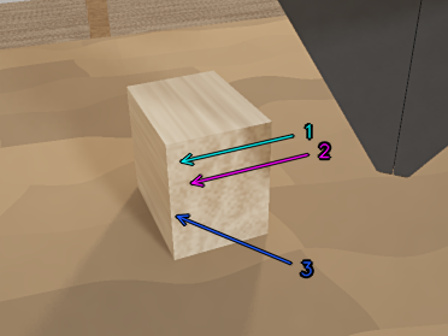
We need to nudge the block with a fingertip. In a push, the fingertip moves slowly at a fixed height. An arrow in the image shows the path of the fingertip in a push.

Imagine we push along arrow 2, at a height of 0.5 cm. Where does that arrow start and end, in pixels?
From [307, 154] to [192, 183]

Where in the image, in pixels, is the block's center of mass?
[195, 158]

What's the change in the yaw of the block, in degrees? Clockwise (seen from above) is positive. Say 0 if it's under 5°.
-44
